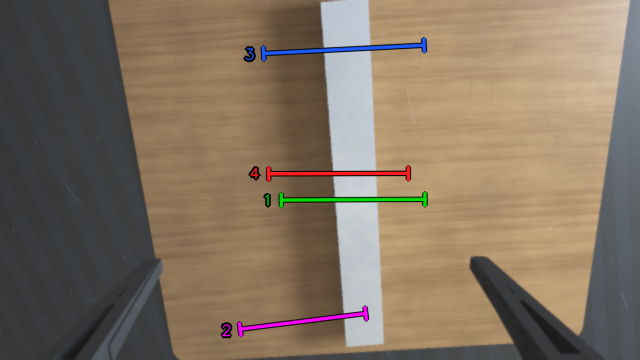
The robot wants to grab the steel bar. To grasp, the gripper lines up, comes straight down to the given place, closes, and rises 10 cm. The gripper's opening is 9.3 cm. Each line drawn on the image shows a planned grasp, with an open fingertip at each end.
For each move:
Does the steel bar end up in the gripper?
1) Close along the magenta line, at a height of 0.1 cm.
No.
